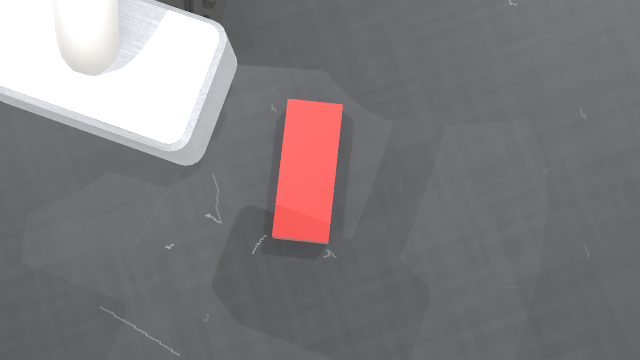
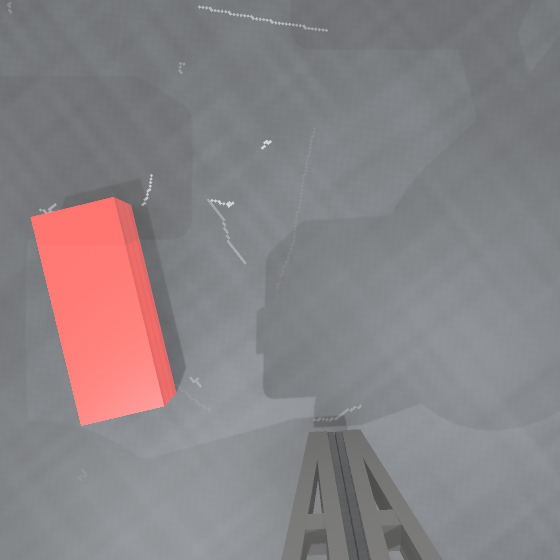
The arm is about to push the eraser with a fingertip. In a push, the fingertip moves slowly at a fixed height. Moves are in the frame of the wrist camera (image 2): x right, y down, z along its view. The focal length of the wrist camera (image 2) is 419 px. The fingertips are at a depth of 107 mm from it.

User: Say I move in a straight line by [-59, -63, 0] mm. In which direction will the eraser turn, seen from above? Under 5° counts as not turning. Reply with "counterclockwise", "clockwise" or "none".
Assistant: counterclockwise

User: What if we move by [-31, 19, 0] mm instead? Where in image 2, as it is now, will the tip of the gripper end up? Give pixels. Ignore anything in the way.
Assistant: [213, 511]

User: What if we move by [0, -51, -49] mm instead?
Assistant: [380, 209]
